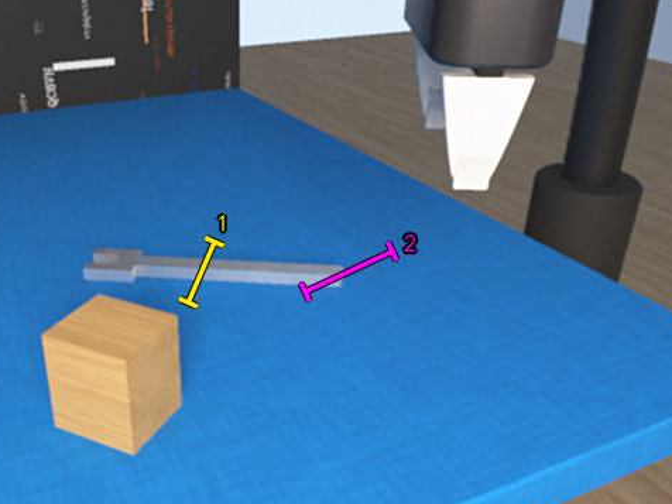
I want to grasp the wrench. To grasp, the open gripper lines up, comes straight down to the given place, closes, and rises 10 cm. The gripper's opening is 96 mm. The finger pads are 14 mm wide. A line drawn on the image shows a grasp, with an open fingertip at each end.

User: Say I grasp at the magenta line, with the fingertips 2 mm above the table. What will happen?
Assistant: It slips out as the fingers close.
